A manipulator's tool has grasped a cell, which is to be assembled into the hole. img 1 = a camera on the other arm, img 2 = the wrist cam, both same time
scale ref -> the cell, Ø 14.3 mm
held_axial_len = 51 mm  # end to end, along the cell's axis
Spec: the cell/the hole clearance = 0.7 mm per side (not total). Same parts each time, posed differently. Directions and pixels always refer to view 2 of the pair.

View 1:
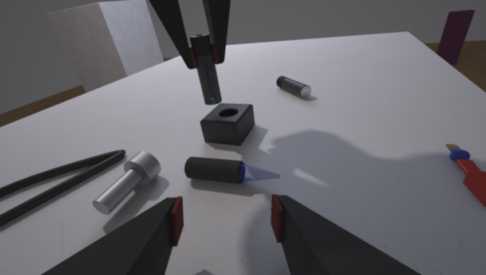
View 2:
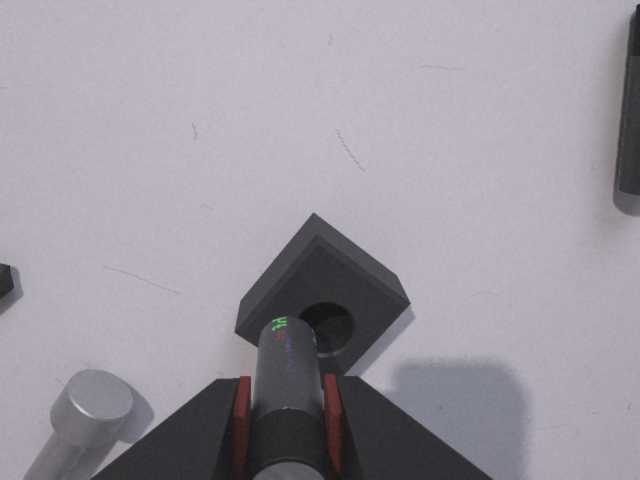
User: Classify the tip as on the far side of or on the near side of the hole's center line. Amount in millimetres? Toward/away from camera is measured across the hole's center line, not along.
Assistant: near side, 3.7 mm
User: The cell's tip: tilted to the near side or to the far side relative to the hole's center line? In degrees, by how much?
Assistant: far side, 2.3°
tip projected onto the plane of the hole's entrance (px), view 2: (287, 321)
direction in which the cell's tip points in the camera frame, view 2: [-0.06, -0.30, 0.95]

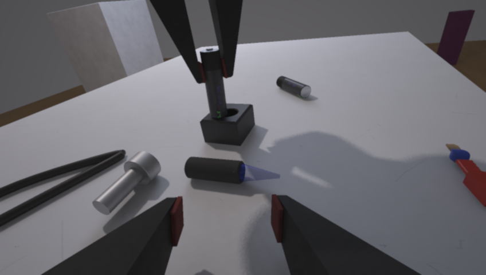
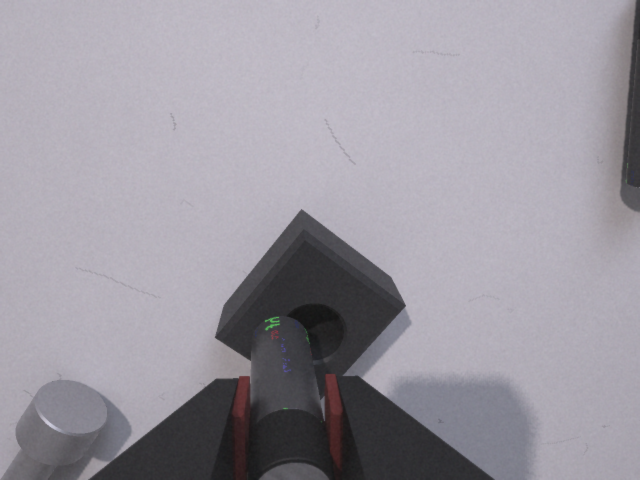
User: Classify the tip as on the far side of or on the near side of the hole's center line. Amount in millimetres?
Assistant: far side, 0.9 mm
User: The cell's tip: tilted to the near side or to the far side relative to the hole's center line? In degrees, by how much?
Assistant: near side, 0.1°
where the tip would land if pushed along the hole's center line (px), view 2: (280, 339)
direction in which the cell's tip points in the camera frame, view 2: [-0.11, -0.30, 0.95]

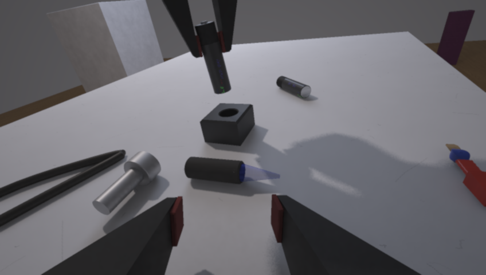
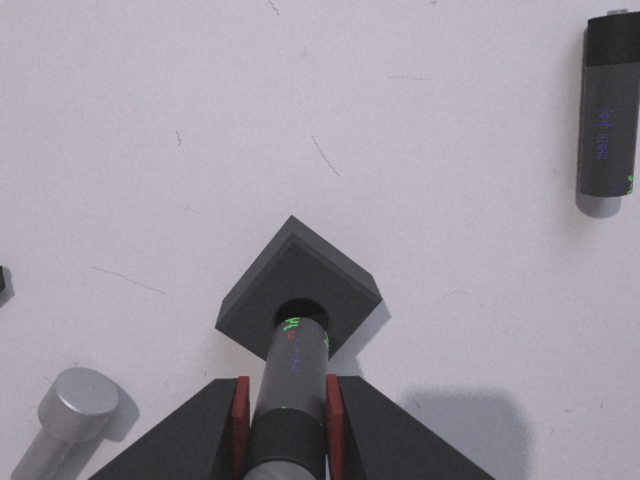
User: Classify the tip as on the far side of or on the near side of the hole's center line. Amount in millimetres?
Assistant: near side, 4.3 mm
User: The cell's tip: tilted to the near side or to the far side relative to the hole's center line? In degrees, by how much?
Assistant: far side, 0.7°
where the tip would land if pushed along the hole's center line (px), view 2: (298, 311)
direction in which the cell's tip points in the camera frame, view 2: [0.03, -0.29, 0.96]

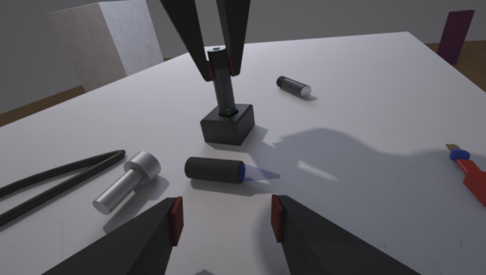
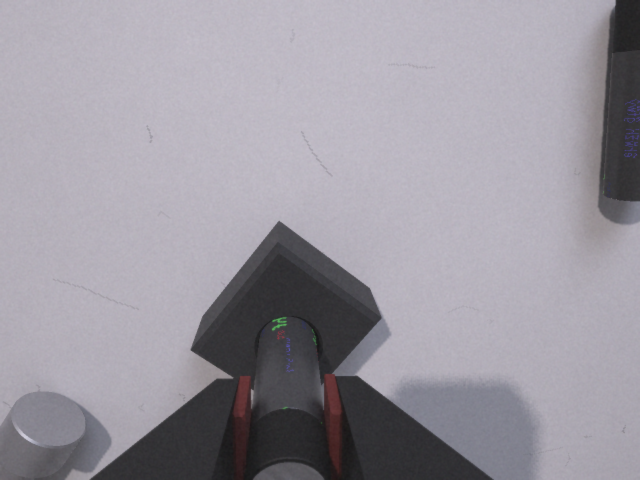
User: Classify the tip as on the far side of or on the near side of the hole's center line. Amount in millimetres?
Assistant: near side, 1.7 mm
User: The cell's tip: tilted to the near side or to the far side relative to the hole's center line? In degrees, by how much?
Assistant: 0.0°
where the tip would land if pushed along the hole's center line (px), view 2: (287, 341)
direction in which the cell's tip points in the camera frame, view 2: [-0.06, -0.30, 0.95]

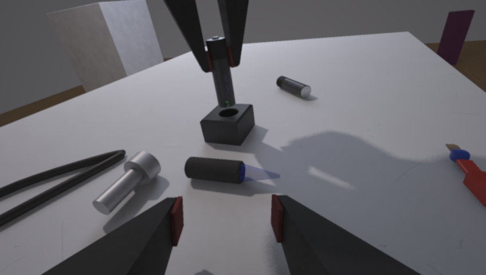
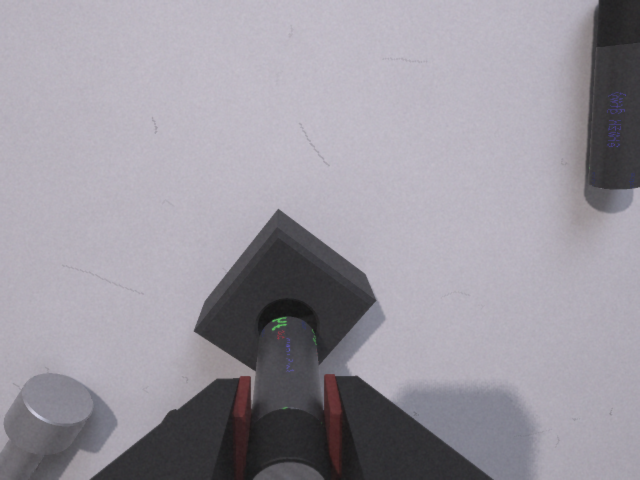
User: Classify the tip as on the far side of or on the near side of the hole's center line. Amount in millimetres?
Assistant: 0.0 mm
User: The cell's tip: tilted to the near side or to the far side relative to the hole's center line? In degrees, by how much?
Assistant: 0.0°
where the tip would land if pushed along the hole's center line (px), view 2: (287, 328)
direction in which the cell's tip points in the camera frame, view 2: [-0.06, -0.30, 0.95]

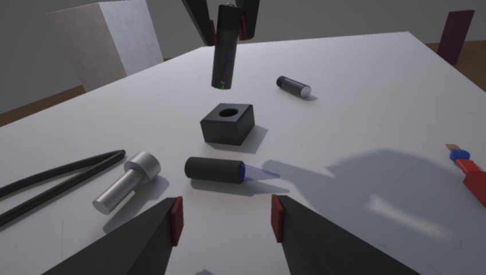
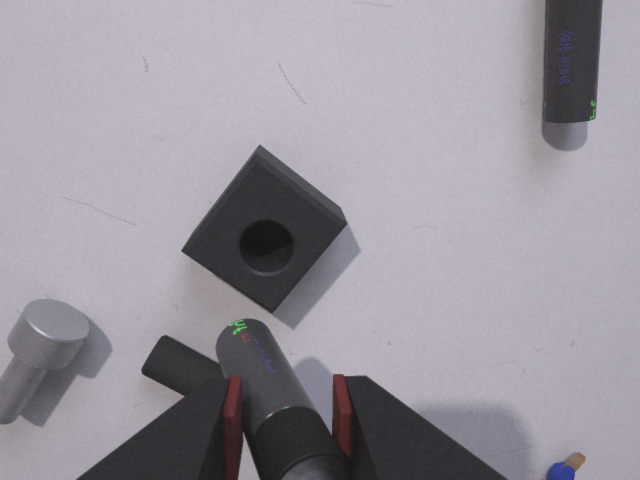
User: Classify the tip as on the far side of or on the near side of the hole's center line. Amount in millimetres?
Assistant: far side, 16.4 mm
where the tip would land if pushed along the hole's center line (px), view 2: (251, 298)
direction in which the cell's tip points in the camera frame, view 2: [-0.35, -0.29, 0.89]
